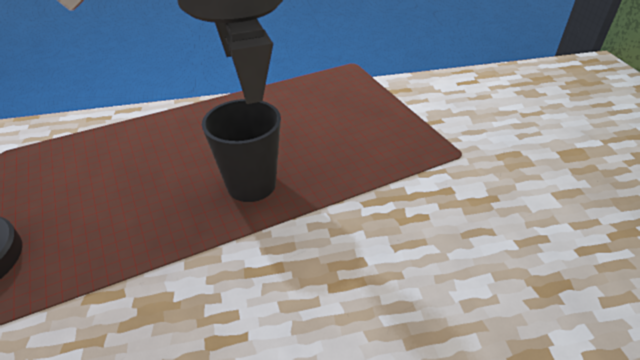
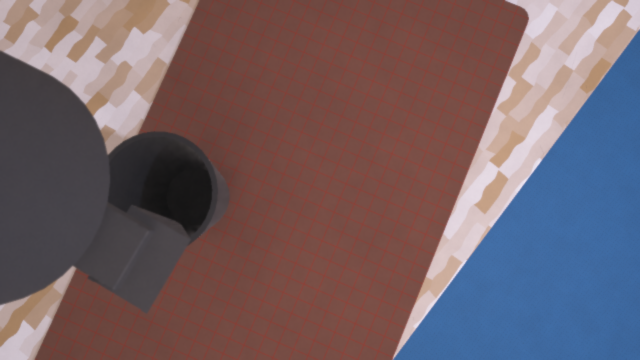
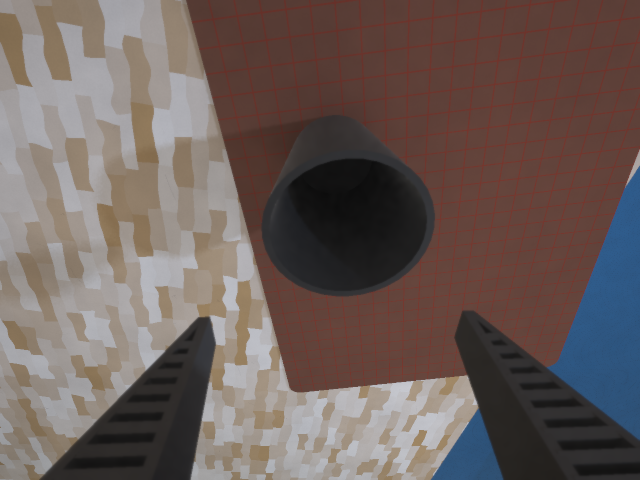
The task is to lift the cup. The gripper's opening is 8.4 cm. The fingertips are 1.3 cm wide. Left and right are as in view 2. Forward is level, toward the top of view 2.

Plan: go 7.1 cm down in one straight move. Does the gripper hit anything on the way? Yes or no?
Yes
